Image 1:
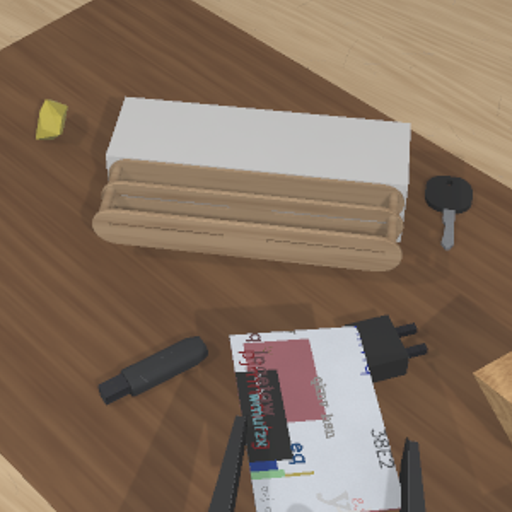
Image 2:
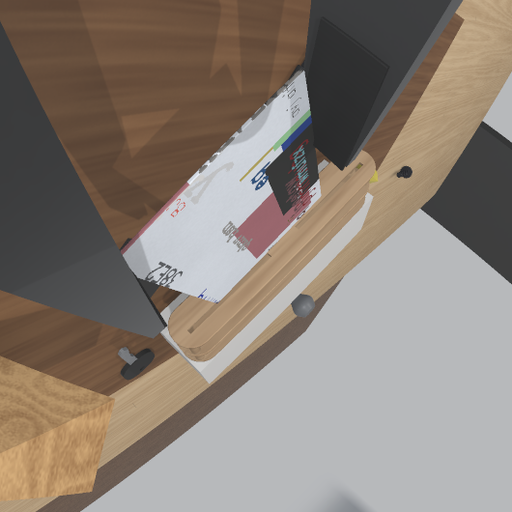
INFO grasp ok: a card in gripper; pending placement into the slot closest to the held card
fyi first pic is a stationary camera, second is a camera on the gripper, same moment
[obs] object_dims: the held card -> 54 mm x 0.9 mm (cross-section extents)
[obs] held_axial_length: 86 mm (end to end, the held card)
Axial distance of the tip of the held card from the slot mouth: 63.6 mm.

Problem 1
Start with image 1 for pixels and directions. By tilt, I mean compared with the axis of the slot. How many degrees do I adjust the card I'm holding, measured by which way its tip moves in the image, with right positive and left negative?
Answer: 15°
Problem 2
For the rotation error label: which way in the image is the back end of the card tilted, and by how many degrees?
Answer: Right, 15°
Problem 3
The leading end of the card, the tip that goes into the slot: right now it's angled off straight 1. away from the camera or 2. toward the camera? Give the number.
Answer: 1
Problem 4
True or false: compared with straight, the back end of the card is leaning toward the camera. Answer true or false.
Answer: true
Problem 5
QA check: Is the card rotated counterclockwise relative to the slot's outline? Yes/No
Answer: No
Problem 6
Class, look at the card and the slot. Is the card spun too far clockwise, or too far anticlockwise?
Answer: clockwise
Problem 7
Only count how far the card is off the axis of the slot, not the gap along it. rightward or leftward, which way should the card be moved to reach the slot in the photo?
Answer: rightward
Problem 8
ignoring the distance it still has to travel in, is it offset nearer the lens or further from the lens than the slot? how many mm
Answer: nearer the lens, 16.7 mm
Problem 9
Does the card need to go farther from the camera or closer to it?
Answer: Farther from the camera, by 16.7 mm.
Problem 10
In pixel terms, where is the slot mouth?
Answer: (325, 247)
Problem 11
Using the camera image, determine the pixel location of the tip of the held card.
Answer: (293, 331)
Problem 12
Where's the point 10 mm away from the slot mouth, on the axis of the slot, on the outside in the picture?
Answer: (323, 263)
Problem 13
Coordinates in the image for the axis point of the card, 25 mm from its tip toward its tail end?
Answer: (303, 378)
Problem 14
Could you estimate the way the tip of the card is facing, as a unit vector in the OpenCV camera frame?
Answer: [-0.12, -0.61, 0.79]
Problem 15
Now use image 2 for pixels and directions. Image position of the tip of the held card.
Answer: (269, 249)
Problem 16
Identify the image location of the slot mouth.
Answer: (230, 292)
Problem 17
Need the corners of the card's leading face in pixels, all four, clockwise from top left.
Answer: (316, 197), (318, 198), (220, 300), (218, 299)
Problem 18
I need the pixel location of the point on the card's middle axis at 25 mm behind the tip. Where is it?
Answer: (257, 233)
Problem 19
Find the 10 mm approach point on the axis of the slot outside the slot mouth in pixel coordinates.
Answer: (228, 285)
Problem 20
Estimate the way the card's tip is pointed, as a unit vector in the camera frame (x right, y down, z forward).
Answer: [0.23, 0.21, 0.95]
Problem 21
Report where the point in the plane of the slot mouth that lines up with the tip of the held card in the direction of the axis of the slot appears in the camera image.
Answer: (268, 303)
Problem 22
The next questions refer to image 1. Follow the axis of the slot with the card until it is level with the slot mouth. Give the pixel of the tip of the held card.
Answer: (307, 220)
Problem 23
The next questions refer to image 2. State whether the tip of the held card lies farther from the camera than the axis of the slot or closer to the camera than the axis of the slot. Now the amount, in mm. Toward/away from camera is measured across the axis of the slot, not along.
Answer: 7.4 mm closer
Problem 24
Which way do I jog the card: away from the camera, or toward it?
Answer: away
